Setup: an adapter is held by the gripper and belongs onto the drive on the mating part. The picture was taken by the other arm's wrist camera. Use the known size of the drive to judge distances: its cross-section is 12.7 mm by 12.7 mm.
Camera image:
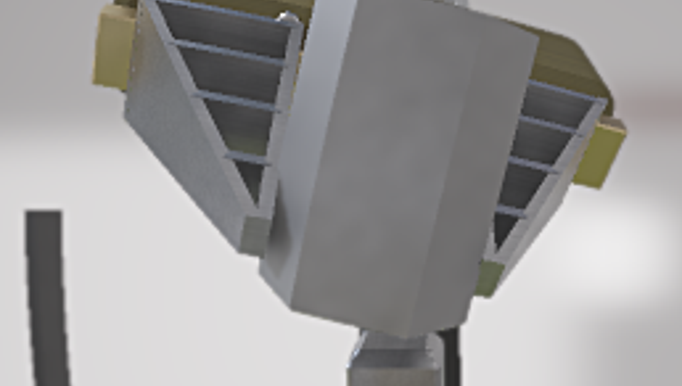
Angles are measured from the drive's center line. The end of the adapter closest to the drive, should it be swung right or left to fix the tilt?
It should be swung right.

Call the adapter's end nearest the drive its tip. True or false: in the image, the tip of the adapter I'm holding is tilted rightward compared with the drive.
False

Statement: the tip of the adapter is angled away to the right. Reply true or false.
false

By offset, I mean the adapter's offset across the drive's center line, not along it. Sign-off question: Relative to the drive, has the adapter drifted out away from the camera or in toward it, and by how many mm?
Out away from the camera, 2.9 mm

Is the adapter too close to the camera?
No.

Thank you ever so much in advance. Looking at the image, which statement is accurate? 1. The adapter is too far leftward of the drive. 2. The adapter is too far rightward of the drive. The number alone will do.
1
